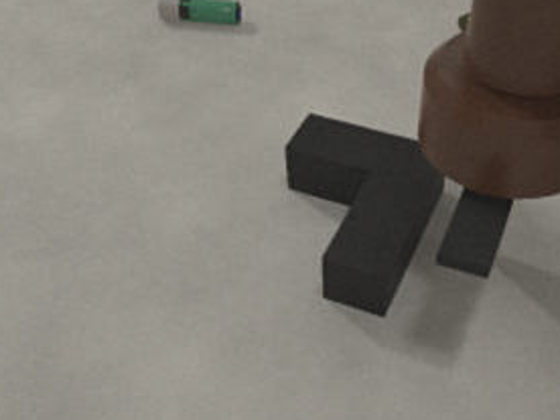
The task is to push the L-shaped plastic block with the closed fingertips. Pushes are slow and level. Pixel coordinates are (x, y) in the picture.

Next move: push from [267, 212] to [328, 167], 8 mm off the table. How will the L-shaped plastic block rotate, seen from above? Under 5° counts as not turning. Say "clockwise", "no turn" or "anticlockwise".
clockwise
